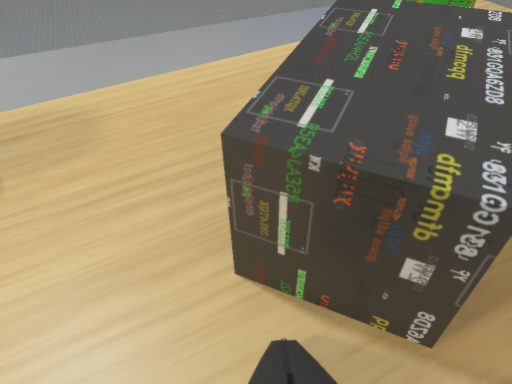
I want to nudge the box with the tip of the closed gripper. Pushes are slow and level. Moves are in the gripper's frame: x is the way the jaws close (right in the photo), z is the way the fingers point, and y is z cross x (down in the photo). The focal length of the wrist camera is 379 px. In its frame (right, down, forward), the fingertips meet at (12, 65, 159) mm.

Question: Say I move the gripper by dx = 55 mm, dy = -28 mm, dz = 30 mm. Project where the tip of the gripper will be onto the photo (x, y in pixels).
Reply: (388, 264)

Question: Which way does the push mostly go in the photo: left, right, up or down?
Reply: right

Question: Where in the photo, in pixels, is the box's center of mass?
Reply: (379, 137)

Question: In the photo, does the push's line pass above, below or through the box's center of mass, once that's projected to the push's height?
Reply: Below it

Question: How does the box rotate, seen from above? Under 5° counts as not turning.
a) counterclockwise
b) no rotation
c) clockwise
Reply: a
